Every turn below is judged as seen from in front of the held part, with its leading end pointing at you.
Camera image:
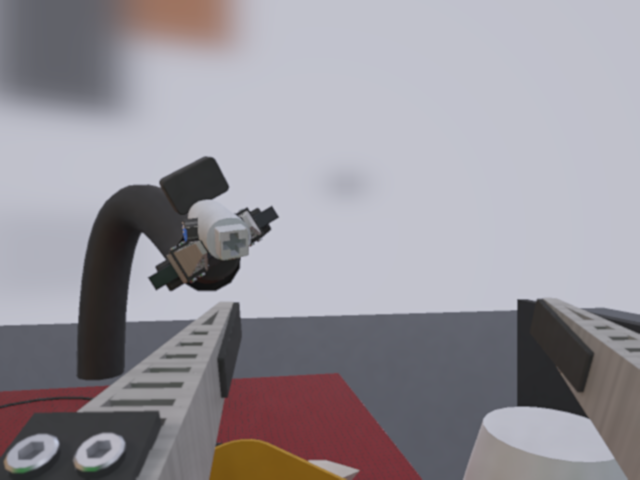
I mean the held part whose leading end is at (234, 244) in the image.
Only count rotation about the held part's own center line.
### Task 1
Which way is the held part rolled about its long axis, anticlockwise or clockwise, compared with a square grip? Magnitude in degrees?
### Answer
23° clockwise
